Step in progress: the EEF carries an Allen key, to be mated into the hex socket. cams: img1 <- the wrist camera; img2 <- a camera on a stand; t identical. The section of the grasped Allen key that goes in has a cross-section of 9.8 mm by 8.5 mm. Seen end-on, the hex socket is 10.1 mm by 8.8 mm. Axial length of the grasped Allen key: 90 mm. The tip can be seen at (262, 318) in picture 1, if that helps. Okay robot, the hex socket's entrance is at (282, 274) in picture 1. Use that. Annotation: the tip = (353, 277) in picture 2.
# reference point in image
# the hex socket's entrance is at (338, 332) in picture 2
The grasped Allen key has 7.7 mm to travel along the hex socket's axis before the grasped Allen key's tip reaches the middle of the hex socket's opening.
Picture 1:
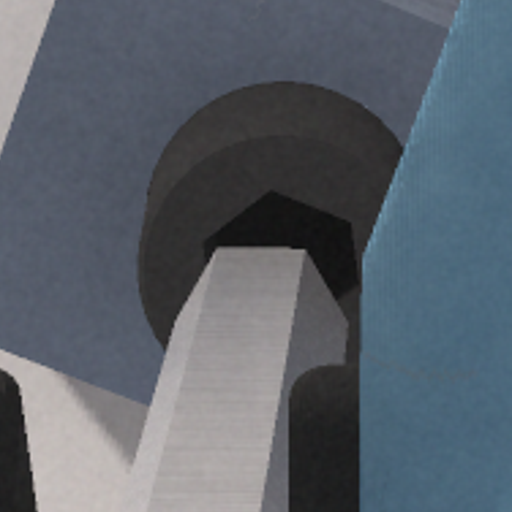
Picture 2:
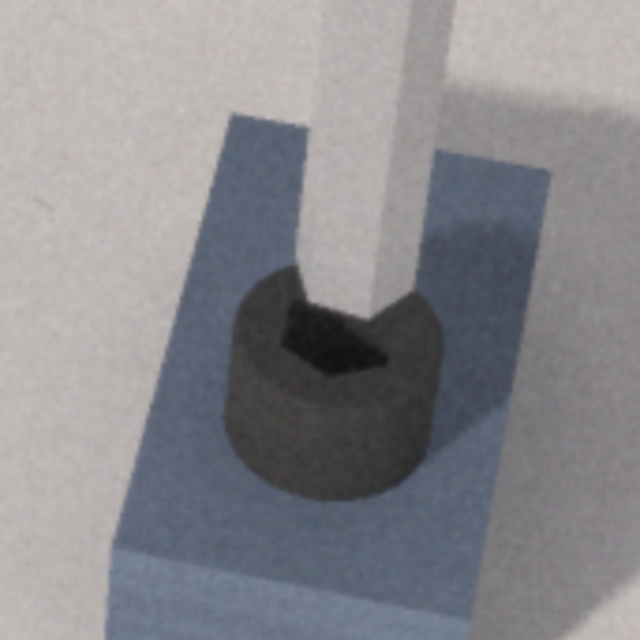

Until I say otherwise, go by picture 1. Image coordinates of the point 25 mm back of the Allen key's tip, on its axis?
(232, 468)

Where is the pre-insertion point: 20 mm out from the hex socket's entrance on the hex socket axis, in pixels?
(279, 386)

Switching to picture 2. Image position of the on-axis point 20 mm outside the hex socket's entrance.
(361, 159)

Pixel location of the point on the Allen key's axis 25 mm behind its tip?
(381, 59)

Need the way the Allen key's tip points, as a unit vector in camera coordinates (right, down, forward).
[0.02, 0.68, 0.73]

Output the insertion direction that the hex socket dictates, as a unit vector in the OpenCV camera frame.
[0.01, 0.72, 0.70]

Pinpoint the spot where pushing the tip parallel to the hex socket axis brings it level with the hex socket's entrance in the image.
(344, 342)

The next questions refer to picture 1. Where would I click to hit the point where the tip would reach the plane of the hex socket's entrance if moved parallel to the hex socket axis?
(264, 278)

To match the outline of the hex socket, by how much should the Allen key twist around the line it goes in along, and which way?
Clockwise, 22°.

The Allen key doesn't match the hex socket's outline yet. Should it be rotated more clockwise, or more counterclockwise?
It should be rotated more clockwise.

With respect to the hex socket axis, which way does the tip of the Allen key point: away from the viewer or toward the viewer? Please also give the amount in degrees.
Away, 1 deg

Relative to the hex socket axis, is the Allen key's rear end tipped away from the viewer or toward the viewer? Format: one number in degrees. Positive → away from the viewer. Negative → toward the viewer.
-1

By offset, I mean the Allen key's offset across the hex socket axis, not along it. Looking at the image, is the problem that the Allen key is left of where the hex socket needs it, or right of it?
It's left of it.

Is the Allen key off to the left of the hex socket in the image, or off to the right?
It's off to the left.

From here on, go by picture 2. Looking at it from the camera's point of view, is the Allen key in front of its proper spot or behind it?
front

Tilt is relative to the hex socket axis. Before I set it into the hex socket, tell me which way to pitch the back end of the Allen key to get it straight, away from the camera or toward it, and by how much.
Away from the camera by 3°

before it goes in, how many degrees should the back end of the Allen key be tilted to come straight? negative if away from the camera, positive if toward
-3°
